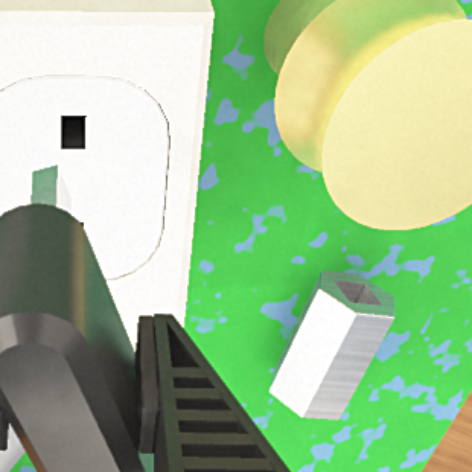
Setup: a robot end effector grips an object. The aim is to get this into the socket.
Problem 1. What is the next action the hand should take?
Tilt the object's back end 6° toward the camera, pivoting on its tip. Twist it 19° clockwise, as seen from its back end. Move the object 0.5 mm left and 7.1 mm away from the camera. Then slide it straight in.
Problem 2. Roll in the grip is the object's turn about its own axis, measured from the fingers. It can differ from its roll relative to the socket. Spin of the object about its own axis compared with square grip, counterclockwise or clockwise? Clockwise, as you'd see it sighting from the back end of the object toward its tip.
counterclockwise
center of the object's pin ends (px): (75, 237)
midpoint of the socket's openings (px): (72, 186)
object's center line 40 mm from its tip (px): (74, 434)
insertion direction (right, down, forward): [0.03, -0.58, 0.81]
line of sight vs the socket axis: 29°
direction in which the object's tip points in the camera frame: [0.02, -0.66, 0.75]
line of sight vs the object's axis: 38°
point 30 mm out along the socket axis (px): (71, 278)
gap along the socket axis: 28.8 mm
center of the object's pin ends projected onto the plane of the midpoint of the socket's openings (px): (76, 151)
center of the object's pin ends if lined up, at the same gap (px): (71, 274)
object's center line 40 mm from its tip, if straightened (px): (72, 411)
